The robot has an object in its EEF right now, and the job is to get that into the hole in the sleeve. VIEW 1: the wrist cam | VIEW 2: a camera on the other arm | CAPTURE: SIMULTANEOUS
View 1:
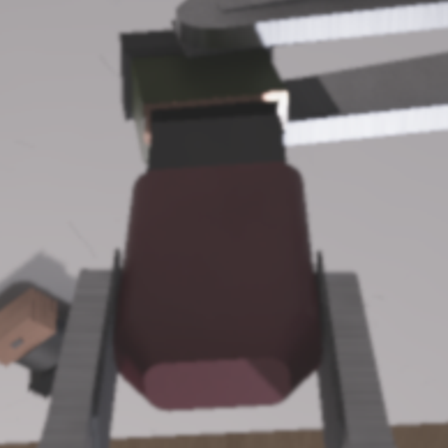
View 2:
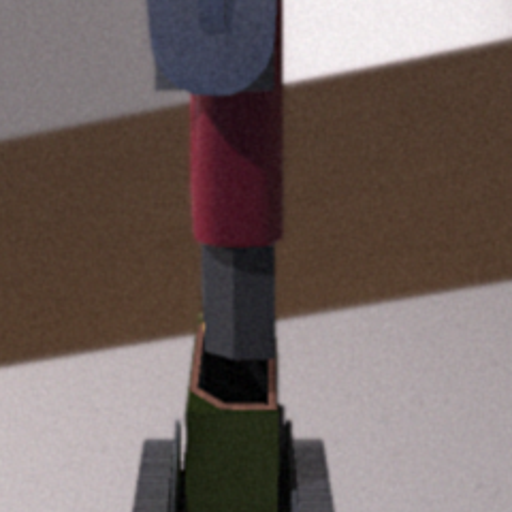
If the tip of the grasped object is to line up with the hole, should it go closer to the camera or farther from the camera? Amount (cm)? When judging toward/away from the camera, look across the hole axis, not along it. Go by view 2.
Closer, 0.01 cm
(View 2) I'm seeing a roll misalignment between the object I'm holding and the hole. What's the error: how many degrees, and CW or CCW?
5° CCW
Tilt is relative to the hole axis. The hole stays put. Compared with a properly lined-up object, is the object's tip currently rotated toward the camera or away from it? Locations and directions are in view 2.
The tip is rotated 11° toward the camera.
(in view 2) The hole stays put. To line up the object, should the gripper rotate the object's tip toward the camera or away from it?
Rotate the tip 11° away from the camera.
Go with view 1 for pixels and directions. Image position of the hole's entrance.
(215, 128)
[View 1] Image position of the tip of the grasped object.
(219, 140)
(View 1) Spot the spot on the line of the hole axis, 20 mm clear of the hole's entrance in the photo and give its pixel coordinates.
(237, 194)
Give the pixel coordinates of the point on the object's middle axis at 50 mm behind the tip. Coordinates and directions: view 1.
(217, 356)
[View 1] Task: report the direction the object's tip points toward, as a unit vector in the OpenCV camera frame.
[0.02, -0.38, 0.92]
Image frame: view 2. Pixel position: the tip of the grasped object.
(235, 330)
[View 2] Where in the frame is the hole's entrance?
(234, 357)
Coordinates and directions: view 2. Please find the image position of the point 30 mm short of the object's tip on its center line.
(234, 119)
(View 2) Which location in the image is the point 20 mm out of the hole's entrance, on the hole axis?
(235, 227)
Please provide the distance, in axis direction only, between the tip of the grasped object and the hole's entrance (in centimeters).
0.42 cm
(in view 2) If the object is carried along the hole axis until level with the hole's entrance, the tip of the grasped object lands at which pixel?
(235, 356)
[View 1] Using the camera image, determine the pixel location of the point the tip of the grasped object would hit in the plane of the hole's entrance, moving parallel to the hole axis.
(214, 127)
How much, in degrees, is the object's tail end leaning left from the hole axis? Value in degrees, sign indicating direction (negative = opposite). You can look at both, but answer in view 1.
10
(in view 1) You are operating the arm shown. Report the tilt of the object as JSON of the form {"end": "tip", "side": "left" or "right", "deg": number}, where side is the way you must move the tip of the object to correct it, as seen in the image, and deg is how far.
{"end": "tip", "side": "left", "deg": 10}
